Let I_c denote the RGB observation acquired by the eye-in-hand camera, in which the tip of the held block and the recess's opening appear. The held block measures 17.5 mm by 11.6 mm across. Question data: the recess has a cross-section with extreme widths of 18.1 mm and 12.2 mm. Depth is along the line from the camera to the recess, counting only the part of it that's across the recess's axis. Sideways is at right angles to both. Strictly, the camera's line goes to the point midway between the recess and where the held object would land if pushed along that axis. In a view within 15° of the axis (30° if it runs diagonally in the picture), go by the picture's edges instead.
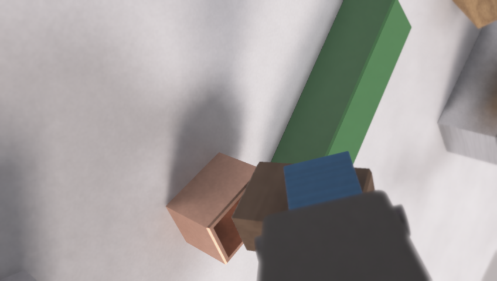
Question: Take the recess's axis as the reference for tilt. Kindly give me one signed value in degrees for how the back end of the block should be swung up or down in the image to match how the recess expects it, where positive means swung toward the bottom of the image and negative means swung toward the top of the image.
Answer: +16°

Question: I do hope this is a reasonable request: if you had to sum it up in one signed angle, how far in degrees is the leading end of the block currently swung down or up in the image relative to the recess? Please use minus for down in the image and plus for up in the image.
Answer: -16°

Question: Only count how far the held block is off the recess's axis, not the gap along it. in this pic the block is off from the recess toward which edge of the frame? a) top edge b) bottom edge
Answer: a

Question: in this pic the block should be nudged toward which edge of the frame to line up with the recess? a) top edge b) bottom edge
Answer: b

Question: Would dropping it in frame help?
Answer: Yes

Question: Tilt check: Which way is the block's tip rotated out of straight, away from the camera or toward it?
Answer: The tip is rotated 8° toward the camera.

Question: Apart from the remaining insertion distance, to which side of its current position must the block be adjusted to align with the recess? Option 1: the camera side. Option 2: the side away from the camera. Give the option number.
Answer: 2
